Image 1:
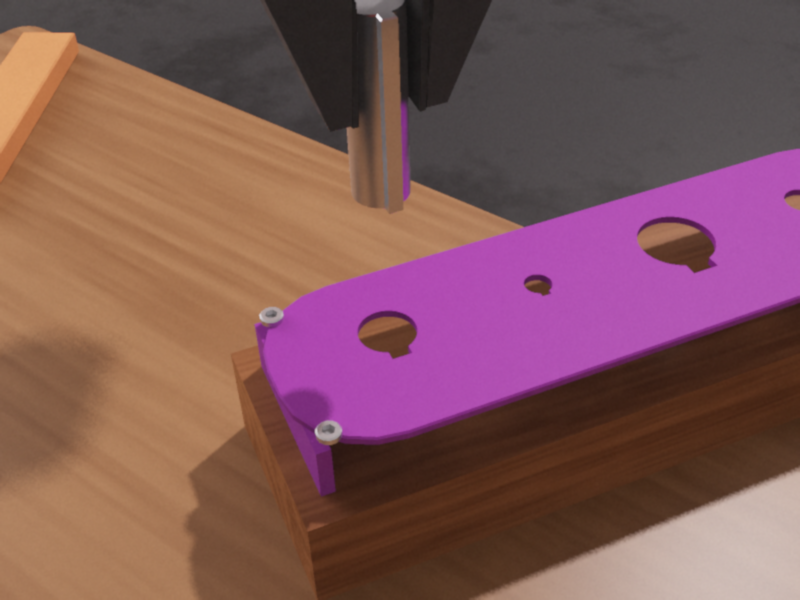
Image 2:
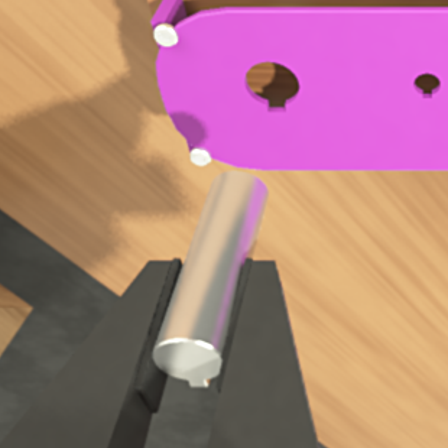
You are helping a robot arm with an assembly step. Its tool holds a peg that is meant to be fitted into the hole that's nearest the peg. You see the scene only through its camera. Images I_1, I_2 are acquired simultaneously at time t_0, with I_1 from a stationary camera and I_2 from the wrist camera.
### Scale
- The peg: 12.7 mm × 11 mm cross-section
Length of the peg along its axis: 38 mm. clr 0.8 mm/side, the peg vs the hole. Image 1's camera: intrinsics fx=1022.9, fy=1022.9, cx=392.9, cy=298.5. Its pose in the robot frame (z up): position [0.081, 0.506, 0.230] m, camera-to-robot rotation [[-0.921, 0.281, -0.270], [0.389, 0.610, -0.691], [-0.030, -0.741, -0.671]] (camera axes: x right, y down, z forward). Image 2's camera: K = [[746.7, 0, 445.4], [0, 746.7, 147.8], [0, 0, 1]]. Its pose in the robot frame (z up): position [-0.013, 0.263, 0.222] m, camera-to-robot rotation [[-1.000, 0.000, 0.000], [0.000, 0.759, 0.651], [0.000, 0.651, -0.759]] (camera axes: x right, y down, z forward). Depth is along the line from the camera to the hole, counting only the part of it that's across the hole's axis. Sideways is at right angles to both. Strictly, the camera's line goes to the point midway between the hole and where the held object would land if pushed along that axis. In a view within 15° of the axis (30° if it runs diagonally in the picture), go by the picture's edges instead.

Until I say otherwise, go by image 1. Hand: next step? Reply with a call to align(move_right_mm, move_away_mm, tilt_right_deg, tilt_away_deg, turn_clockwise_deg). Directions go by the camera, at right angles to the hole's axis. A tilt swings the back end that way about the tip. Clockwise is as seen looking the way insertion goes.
align(0.0, -0.4, 0, 0, 0)

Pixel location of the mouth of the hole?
(387, 331)

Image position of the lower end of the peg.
(381, 191)

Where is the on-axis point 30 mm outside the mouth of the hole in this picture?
(382, 215)

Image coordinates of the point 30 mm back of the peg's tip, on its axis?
(374, 43)

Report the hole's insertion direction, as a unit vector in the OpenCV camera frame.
[0.03, 0.74, 0.67]

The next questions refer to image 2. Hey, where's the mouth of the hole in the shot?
(272, 84)

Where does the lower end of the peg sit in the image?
(240, 190)

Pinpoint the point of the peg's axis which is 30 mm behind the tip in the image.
(201, 319)

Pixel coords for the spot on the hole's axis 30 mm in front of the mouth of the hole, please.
(245, 173)

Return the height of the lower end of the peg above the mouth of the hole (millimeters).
35 mm

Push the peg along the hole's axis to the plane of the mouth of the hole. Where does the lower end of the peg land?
(272, 83)

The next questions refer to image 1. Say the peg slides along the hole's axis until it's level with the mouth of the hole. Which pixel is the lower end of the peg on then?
(387, 329)
